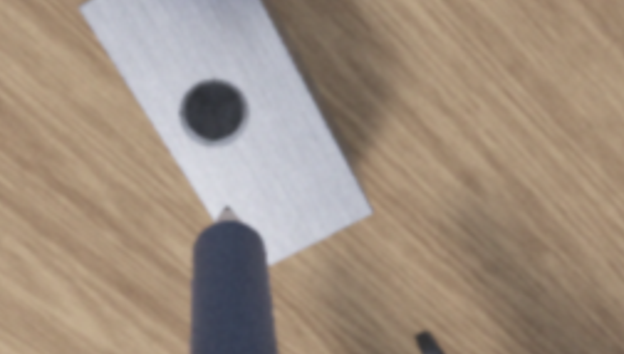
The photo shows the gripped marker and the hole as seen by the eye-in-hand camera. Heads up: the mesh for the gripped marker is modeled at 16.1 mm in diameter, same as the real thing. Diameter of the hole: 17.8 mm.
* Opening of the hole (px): (214, 113)
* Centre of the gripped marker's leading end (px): (227, 208)
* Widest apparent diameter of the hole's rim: 60 px
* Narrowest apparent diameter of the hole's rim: 58 px
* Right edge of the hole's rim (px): (244, 113)
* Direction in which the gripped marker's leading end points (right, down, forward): [0.00, -0.57, 0.83]
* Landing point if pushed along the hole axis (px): (226, 106)
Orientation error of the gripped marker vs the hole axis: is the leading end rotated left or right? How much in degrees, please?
Left, 1 degree
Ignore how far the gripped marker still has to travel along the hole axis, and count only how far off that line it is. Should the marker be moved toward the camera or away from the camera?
away from the camera
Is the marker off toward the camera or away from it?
toward
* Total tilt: 1 degree
